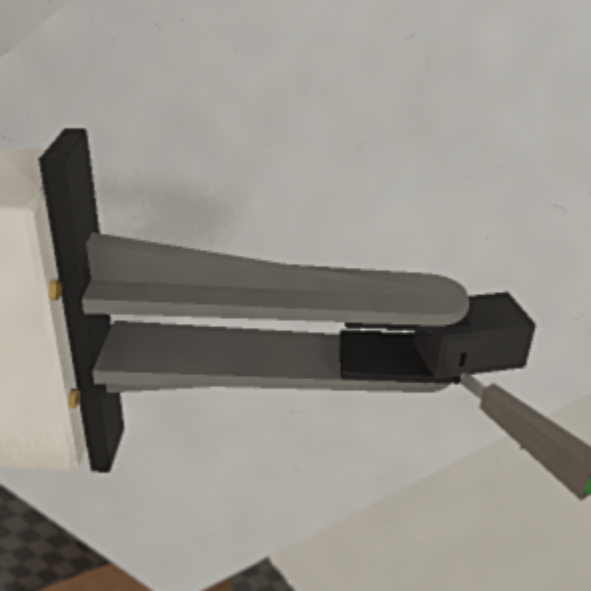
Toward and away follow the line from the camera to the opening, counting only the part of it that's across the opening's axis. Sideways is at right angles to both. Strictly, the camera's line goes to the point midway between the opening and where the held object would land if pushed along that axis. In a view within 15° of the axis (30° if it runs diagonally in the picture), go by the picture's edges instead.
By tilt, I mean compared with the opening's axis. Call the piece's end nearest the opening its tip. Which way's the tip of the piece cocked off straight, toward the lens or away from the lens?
Toward
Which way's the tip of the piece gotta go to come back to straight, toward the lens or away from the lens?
Away
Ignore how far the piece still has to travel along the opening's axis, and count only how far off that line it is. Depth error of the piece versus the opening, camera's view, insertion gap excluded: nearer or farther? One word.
nearer
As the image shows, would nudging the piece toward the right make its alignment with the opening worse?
No
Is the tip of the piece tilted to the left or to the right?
The tip is tilted to the left.
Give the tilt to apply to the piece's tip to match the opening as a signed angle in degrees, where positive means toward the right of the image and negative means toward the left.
+18°
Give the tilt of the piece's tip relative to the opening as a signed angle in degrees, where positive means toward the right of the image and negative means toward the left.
-18°
